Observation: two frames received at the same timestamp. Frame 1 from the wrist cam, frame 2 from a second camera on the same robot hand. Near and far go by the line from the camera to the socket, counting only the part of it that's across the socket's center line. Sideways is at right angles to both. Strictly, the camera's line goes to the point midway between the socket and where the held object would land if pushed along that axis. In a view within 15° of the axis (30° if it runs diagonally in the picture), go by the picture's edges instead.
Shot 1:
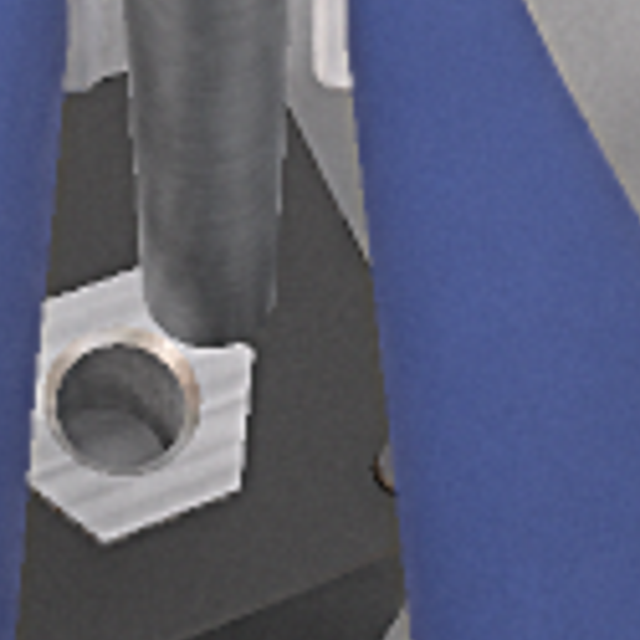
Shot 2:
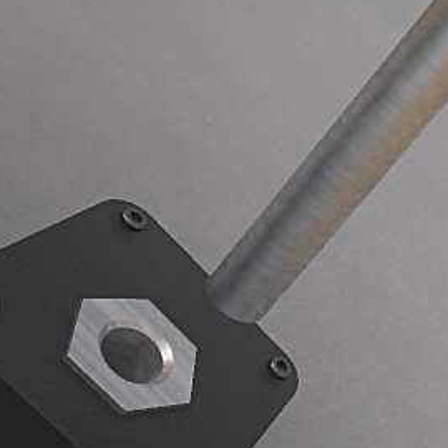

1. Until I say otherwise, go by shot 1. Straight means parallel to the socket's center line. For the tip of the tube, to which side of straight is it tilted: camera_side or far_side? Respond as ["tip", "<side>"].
["tip", "far_side"]
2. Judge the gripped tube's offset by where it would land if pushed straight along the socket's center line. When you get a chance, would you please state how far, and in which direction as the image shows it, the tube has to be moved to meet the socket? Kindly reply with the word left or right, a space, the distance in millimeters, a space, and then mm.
left 3.9 mm
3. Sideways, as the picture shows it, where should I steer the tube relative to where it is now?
Further left
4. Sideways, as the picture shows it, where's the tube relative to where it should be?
Too far right
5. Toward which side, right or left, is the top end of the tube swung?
left
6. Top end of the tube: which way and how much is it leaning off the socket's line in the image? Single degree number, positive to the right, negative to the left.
-7°
